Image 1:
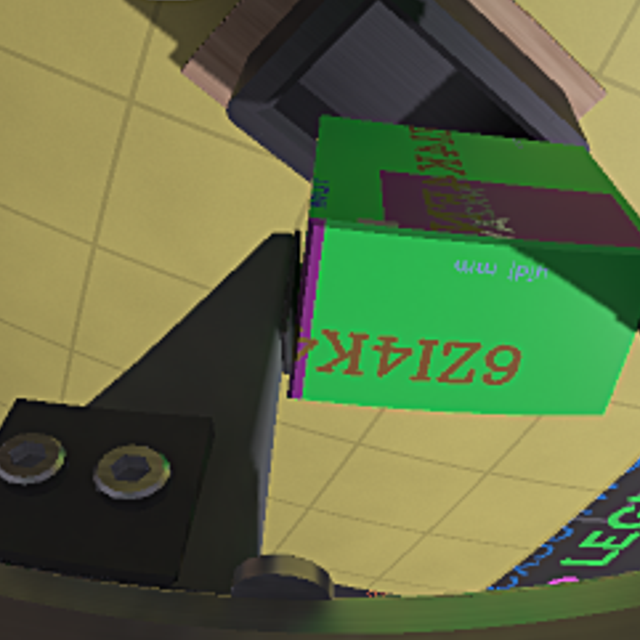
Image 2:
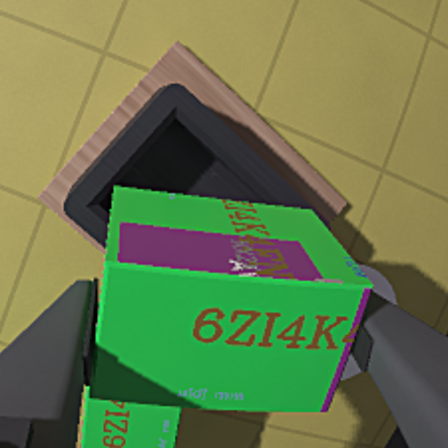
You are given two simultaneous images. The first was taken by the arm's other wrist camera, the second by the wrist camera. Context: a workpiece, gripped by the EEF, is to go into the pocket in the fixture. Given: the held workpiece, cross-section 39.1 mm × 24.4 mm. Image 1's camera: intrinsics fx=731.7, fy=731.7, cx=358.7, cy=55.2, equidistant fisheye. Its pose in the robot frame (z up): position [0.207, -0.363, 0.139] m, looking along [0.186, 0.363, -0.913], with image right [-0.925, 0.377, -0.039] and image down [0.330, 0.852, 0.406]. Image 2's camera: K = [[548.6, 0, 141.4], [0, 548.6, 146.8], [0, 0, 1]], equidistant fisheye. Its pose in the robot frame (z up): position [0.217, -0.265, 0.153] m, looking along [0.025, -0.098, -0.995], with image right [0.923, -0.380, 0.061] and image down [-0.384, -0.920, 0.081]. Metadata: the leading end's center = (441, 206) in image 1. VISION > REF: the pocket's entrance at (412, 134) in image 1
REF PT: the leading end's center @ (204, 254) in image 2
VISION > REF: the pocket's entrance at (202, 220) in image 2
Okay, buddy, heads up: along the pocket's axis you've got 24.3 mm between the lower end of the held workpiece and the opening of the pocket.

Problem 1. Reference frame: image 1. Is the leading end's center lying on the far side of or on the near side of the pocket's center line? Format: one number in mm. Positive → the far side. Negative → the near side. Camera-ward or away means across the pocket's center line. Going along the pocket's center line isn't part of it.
-1.3
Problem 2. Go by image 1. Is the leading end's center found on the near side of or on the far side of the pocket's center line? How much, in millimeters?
near side, 1.3 mm
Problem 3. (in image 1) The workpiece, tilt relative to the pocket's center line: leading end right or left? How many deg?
left, 4 degrees
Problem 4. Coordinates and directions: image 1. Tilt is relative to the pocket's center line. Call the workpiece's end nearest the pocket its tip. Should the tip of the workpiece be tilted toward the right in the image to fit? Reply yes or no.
yes
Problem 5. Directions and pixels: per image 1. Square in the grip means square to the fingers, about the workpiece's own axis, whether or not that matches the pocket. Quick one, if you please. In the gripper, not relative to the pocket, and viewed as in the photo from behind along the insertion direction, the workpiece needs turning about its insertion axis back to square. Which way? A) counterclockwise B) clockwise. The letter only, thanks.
A
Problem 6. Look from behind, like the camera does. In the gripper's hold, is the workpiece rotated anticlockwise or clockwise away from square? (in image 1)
It's rotated clockwise by 8 degrees.
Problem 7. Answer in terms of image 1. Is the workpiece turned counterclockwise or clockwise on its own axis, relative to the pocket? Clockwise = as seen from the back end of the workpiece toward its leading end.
counterclockwise
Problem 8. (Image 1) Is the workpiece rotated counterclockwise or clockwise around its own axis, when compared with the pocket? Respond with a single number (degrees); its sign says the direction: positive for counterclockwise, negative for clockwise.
34
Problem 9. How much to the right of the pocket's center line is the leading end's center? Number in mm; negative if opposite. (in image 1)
3.9
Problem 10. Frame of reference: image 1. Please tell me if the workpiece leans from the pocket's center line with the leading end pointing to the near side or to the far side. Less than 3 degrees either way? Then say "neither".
far side
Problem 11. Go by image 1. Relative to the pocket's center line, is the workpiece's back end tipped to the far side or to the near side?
near side
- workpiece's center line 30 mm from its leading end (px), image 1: (471, 320)
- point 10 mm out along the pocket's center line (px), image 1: (413, 164)
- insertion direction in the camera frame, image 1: [0.04, -0.41, 0.91]
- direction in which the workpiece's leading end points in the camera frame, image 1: [-0.01, -0.25, 0.97]
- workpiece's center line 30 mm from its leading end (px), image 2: (227, 339)
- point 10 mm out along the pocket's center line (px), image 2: (210, 229)
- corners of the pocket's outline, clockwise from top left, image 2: (176, 117), (300, 232), (225, 313), (97, 205)
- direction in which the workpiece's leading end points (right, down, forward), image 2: [-0.01, -0.25, 0.97]
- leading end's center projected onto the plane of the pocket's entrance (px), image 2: (187, 227)
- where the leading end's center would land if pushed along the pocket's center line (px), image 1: (433, 126)
